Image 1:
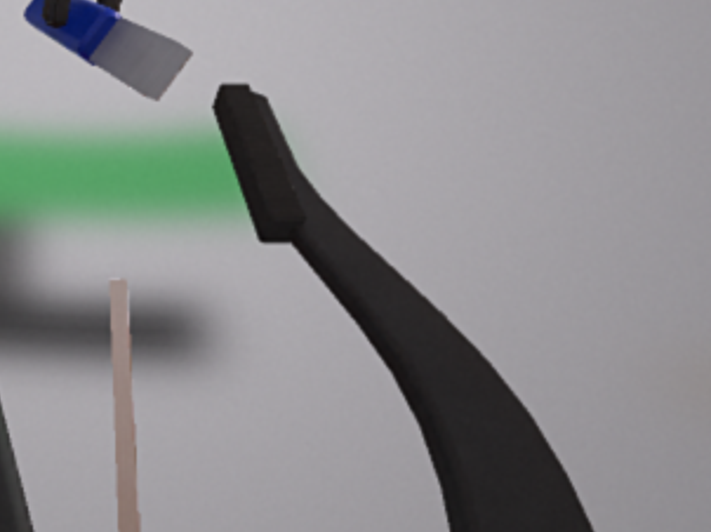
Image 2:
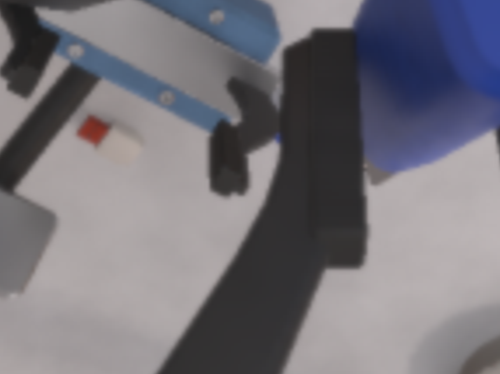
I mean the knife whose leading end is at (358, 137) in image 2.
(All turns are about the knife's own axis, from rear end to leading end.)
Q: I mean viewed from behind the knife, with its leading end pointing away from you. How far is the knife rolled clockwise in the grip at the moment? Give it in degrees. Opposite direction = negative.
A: -16

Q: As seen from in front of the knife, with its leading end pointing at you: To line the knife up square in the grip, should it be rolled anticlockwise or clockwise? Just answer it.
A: Anticlockwise
